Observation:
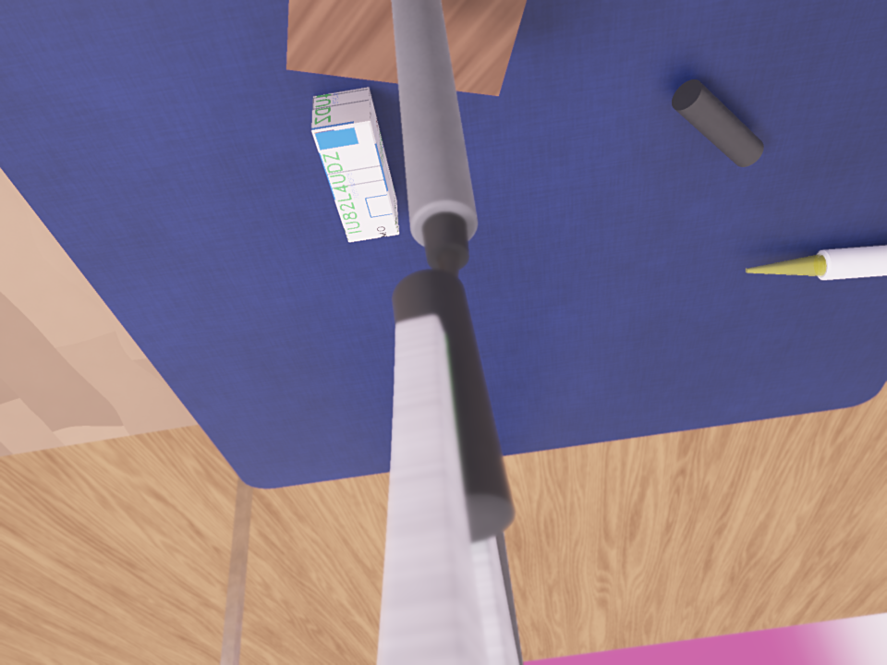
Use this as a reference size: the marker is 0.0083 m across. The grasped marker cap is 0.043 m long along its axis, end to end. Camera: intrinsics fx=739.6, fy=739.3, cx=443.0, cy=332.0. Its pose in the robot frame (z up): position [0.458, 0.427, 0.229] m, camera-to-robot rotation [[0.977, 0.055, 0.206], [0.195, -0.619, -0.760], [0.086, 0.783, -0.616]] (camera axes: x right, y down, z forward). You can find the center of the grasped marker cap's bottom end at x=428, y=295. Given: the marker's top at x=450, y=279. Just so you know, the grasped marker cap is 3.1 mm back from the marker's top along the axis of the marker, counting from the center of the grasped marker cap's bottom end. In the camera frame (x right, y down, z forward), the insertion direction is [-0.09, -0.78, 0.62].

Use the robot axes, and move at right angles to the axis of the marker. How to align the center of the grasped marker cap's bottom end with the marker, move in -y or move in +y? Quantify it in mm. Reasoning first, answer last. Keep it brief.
Move right ≈ 4.1 mm, along [0.96, 0.26, 0.00]
Move away from the camera ≈ 0.0 mm, along [0.26, -0.96, 0.00]
y: 4.1 × 0.26 + 0.0 × -0.96 = 1.1 mm
Final answer: 1.1 mm +y
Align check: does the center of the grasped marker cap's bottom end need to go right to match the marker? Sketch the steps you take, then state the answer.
Leading end at x=428, y=295, marker at x=450, y=279
Gap along the axis ≈ 3.1 mm
Pushed straight on, it lands at x=427, y=282
Its miss has a component of 23.7 px left
Scale that way ≈ 5.82 px/mm
Offset = 23.7 / 5.82 = 4.1 mm
Final answer: yes
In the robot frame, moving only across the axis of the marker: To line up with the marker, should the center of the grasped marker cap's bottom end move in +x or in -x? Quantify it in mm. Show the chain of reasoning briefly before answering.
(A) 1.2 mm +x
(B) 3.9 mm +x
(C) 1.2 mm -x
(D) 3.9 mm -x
Move right ≈ 4.1 mm, along [0.96, 0.26, 0.00]
Move away from the camera ≈ 0.0 mm, along [0.26, -0.96, 0.00]
x: 4.1 × 0.96 + 0.0 × 0.26 = 3.9 mm
Final answer: B
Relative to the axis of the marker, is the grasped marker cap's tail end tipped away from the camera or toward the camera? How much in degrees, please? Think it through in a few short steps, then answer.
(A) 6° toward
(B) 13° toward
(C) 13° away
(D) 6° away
If it were straight, the grasped marker cap would be seen about 49° from end-on
It's seen about 43° from end-on
Its tail end leans 49 - 43 = 6° toward the camera, so its leading end points away from the camera
Final answer: A
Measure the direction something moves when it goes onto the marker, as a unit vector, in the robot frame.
[0.00, 0.00, -1.00]
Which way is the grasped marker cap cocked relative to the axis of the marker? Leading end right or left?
left
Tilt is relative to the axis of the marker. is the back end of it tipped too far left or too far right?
right
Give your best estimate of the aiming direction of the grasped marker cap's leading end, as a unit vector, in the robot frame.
[-0.03, -0.11, -0.99]
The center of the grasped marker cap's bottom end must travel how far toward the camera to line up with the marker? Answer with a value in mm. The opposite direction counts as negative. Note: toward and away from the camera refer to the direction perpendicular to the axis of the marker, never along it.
0.0
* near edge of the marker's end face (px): x=450, y=274
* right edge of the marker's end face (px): x=457, y=278
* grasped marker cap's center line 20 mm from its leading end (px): x=444, y=385
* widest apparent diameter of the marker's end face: 14 px
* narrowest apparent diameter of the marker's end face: 10 px
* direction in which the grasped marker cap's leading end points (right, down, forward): [-0.13, -0.71, 0.69]
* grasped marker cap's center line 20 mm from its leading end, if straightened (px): x=438, y=394
